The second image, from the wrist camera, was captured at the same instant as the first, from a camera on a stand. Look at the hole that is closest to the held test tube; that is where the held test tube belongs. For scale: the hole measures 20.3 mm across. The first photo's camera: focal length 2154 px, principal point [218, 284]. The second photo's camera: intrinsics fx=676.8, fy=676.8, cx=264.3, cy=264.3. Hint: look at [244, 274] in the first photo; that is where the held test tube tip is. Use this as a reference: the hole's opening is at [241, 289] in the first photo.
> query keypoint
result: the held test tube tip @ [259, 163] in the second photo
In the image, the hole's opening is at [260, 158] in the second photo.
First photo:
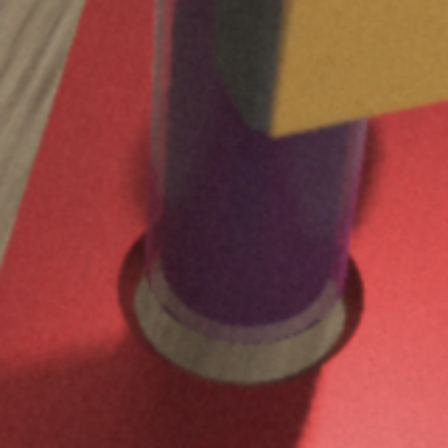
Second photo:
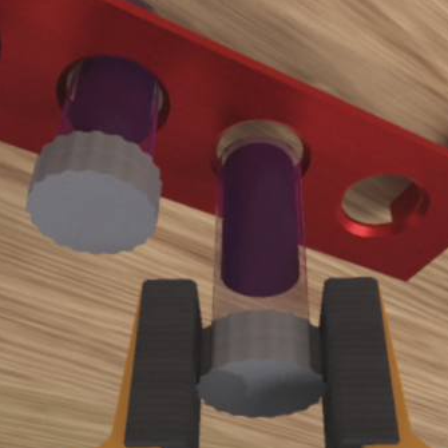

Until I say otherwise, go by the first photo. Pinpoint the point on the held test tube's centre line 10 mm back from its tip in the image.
[251, 201]

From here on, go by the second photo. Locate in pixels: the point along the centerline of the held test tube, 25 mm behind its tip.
[259, 248]

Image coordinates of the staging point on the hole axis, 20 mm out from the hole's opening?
[260, 224]

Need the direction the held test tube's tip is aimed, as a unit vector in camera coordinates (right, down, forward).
[-0.01, -0.80, 0.60]

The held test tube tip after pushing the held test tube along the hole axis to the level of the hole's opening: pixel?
[259, 158]

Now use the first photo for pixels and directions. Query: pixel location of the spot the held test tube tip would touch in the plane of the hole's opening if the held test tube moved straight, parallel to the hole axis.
[243, 287]

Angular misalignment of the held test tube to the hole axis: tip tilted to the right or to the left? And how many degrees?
0 deg

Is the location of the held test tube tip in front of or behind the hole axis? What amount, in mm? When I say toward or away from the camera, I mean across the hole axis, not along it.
0 mm
